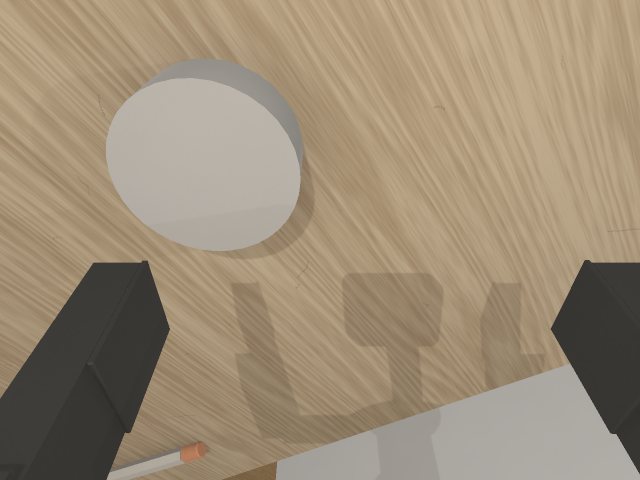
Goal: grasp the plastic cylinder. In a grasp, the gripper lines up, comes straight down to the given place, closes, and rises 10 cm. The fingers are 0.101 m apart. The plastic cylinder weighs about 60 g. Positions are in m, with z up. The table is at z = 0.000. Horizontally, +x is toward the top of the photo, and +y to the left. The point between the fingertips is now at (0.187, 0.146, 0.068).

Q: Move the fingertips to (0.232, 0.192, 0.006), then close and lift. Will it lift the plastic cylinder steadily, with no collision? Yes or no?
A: No

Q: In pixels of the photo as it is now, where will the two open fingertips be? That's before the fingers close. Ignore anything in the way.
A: (37, 45) and (369, 44)

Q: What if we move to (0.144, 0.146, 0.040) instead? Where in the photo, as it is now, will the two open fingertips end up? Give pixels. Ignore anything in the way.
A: (211, 326) and (487, 326)

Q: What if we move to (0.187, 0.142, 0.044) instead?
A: (199, 239) and (542, 239)

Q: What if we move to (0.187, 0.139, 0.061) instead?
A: (192, 278) and (578, 277)

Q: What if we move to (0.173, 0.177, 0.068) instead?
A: (58, 333) and (432, 333)

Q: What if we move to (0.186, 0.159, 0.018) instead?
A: (169, 197) and (459, 196)

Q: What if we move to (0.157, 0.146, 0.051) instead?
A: (198, 325) and (506, 326)
